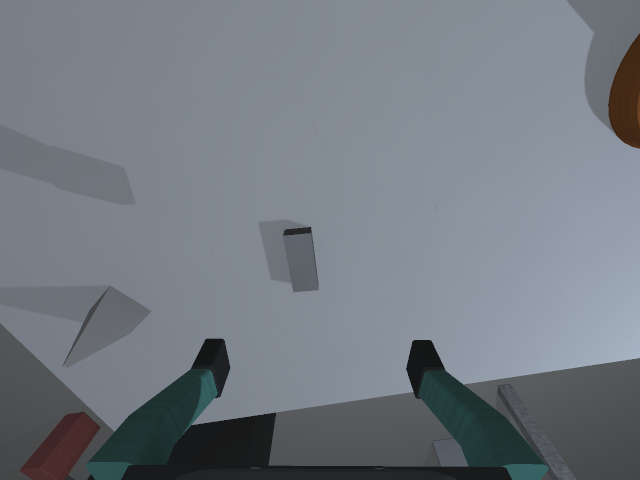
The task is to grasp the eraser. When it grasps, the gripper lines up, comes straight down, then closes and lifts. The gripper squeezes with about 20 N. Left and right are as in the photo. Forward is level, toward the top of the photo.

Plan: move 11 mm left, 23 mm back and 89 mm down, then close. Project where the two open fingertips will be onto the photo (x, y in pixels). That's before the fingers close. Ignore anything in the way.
[252, 283] and [358, 284]

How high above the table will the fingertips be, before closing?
7 mm

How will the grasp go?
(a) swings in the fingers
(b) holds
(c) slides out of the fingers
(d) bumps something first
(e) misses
b
